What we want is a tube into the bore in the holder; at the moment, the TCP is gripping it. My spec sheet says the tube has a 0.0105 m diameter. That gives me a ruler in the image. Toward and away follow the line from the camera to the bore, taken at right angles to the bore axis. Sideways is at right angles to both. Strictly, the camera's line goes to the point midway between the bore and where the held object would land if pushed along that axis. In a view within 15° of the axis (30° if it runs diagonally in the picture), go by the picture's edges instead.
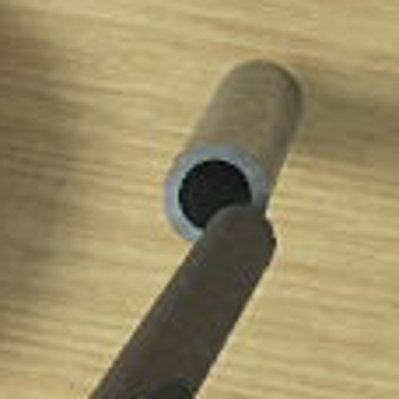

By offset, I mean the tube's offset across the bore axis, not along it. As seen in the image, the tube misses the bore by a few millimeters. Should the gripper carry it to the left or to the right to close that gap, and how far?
To the left, 6.0 mm
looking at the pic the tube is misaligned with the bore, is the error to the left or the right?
to the right
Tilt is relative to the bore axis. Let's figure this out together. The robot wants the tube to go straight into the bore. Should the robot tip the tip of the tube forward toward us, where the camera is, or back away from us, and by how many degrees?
Back away from us, 3 degrees.
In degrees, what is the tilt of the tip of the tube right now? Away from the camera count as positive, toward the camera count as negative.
-3°
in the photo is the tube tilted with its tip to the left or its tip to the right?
right
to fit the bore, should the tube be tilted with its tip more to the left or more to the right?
left
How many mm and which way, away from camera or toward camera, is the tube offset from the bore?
3.4 mm away from the camera.
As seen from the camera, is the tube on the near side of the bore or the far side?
far
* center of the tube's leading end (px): (240, 240)
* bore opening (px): (215, 196)
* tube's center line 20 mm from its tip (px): (194, 316)
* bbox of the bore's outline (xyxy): [178, 159, 251, 232]
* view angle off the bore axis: 26°
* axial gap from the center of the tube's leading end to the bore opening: 1.9 mm
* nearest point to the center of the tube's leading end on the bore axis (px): (212, 202)
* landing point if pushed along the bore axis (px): (243, 234)
